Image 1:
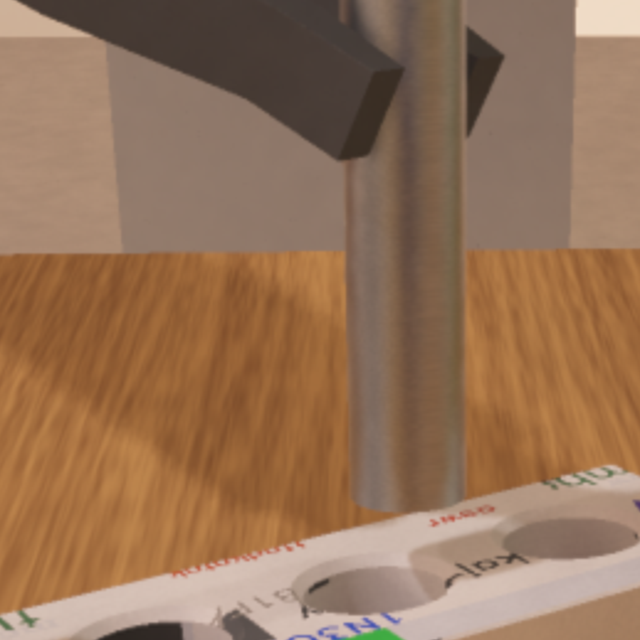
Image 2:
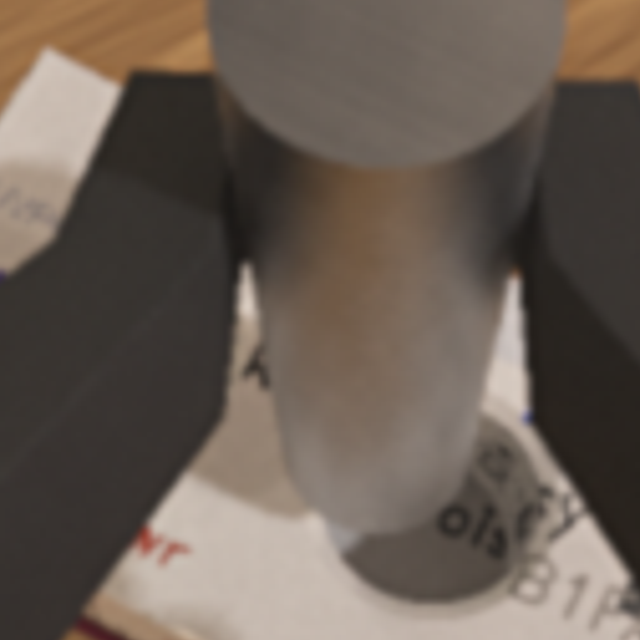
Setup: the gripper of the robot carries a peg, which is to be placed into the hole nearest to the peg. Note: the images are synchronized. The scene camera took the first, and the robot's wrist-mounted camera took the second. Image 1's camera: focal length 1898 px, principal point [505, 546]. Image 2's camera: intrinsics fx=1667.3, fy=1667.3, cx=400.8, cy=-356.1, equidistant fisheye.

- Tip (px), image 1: [407, 494]
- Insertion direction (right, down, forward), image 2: [-0.07, 0.64, 0.77]
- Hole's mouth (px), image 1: [374, 582]
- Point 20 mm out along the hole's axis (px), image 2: [451, 459]
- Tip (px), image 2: [376, 445]
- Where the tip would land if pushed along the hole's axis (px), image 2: [369, 471]
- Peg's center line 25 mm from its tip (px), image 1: [406, 340]
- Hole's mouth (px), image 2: [433, 497]
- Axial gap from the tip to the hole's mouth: 13.1 mm
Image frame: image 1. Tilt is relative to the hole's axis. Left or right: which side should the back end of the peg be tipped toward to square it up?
Left
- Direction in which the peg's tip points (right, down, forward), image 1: [-0.01, 0.94, 0.33]
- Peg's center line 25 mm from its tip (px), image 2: [378, 373]
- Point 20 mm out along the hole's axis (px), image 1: [365, 463]
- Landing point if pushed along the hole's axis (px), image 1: [413, 571]
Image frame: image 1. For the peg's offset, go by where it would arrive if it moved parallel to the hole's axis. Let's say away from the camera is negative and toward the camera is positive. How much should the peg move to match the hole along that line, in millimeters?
+3.6 mm
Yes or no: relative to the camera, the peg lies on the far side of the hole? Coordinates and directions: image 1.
Yes
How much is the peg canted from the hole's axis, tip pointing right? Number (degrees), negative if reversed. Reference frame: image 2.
3
